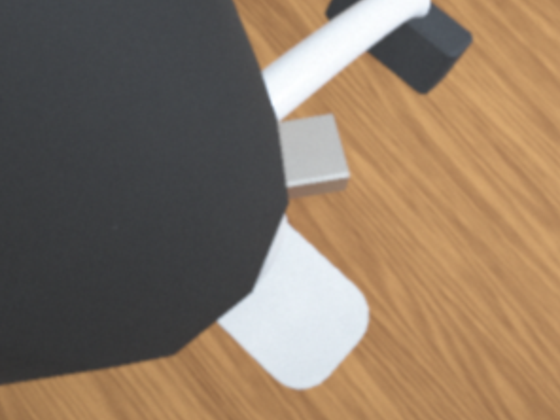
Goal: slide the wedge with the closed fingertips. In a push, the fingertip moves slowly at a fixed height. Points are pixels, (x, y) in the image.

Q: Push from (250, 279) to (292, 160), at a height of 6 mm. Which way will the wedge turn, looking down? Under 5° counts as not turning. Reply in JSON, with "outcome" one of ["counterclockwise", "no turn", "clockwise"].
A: {"outcome": "clockwise"}
